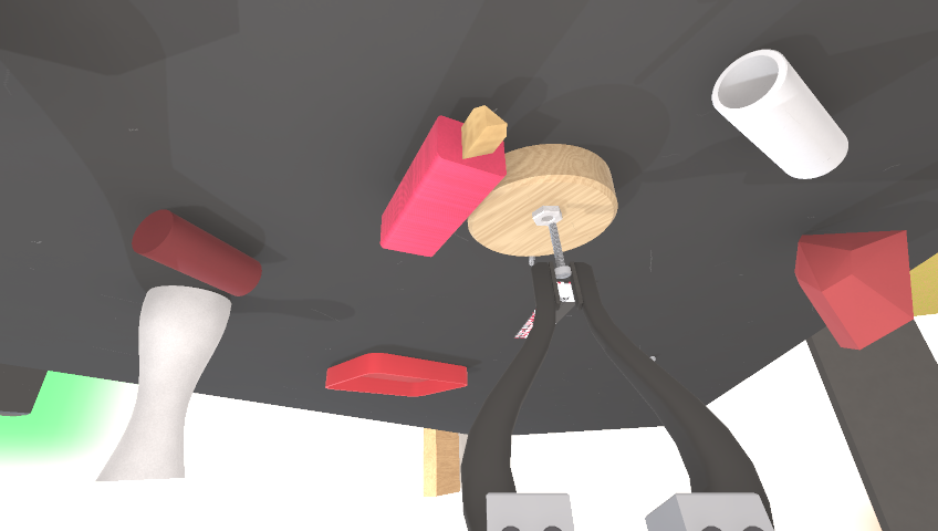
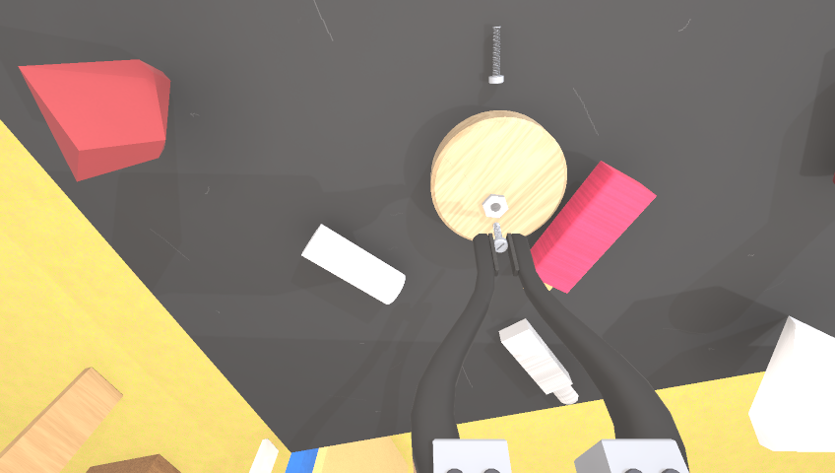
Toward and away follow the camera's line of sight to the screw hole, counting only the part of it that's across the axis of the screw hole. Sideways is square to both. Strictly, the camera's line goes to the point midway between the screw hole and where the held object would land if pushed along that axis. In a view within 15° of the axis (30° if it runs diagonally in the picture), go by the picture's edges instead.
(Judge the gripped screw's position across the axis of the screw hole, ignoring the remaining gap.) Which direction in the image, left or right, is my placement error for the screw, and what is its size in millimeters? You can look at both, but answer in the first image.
Right, 1.3 mm
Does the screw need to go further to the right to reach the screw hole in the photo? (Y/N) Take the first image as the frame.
N
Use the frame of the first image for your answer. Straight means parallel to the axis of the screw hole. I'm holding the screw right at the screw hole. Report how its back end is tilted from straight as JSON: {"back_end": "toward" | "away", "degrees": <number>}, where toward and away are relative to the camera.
{"back_end": "away", "degrees": 5}
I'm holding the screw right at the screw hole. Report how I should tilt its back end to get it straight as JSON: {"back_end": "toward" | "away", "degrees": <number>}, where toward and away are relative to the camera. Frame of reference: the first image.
{"back_end": "toward", "degrees": 5}
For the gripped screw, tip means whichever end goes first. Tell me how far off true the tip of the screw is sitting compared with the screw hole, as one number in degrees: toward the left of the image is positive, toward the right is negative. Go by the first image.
3°
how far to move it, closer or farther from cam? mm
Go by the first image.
farther, 5.4 mm
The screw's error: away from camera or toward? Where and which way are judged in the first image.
Toward the camera.
